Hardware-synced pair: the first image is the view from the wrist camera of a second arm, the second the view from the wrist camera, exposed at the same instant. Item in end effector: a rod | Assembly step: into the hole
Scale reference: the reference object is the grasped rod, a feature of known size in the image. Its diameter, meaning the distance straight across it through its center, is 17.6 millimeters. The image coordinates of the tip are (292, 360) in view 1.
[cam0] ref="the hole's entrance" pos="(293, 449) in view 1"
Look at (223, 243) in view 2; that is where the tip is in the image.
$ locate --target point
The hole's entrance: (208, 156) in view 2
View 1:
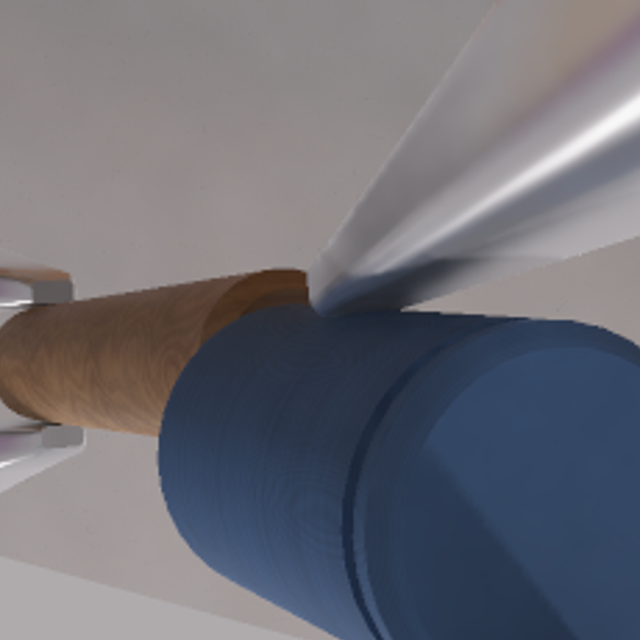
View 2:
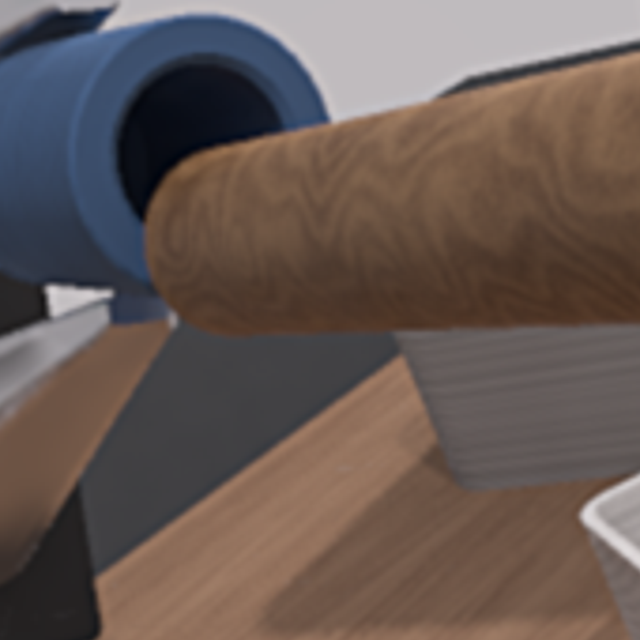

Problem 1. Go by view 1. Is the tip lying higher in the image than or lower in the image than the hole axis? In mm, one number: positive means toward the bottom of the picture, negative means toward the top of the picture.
-8

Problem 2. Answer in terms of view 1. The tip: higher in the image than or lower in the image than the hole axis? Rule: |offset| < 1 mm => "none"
Higher

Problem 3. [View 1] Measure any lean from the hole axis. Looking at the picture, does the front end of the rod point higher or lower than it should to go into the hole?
higher

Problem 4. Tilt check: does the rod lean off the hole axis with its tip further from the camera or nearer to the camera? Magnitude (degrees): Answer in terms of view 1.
Nearer, 1°

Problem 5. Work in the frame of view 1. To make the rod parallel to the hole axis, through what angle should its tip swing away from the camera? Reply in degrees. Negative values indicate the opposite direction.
1

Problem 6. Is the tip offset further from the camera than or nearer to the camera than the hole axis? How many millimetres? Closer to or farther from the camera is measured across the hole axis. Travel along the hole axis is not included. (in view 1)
Nearer, 2 mm

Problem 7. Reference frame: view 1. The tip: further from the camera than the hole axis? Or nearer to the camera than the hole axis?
Nearer
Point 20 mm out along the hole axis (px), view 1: (218, 427)
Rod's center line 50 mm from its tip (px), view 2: (496, 208)
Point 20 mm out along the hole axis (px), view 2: (300, 151)
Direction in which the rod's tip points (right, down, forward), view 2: [-0.46, 0.11, 0.88]
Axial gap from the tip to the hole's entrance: 1 mm
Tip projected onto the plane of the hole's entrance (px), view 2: (221, 243)
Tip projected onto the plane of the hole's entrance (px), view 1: (295, 361)

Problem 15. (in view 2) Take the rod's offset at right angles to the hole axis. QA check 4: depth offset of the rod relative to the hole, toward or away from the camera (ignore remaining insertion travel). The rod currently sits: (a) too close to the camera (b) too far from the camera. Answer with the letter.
b

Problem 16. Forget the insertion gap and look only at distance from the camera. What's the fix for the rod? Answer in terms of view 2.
Move it toward the camera.

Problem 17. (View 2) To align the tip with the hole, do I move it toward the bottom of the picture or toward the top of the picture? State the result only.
Up

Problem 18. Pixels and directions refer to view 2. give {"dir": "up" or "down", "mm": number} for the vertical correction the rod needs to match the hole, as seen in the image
{"dir": "up", "mm": 8}
